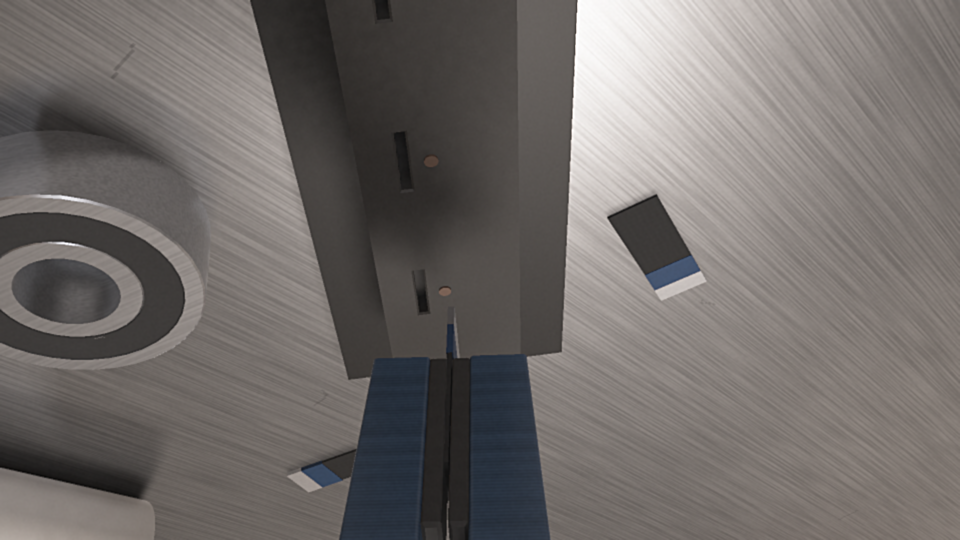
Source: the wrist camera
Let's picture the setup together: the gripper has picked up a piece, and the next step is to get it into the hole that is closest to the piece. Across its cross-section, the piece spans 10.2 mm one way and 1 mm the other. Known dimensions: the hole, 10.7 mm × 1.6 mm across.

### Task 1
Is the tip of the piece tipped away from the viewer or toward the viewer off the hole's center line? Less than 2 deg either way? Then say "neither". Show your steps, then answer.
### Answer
Tip at (453, 331)
10 mm back along its center line: (452, 378)
If it were straight, that would be at (461, 385)
The difference has a component of 7.4 px toward the viewer
At about 3.91 px/mm, that's 7.4 / 3.91 = 1.9 mm
Its back end leans asin(1.9 / 10) = 11° that way, so its tip points away from the viewer
Answer: Away

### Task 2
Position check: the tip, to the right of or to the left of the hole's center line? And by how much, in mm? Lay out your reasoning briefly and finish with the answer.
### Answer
Tip at (453, 331), hole at (421, 292)
Gap along the axis ≈ 10.7 mm
Pushed straight in, it lands at (446, 279)
Its miss has a component of 26.8 px to the right
Scale that way ≈ 6.2 px/mm
Offset = 26.8 / 6.2 = 4.3 mm
Answer: 4.3 mm right

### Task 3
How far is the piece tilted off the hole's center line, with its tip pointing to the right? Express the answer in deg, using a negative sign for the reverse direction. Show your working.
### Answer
Tip at (453, 331)
10 mm back along its center line: (452, 378)
If it were straight, that would be at (461, 385)
The difference has a component of 8.0 px to the left
At about 6.9 px/mm, that's 8.0 / 6.9 = 1.2 mm
Its back end leans asin(1.2 / 10) = 7° that way, so its tip points to the right
Answer: 7

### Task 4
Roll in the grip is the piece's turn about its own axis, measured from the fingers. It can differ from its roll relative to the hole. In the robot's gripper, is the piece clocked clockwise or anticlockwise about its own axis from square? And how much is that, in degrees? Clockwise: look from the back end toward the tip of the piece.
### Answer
1 deg anticlockwise

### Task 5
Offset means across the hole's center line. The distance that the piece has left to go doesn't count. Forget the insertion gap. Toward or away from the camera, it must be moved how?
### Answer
Away from the camera

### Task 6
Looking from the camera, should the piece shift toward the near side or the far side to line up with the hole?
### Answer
Far side

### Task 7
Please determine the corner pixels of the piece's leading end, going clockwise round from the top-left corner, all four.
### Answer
(447, 306), (454, 306), (459, 355), (453, 356)

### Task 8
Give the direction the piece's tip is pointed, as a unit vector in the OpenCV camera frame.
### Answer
[0.00, -0.62, 0.79]

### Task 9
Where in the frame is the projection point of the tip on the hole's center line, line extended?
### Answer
(427, 345)

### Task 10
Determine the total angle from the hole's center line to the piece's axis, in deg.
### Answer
13
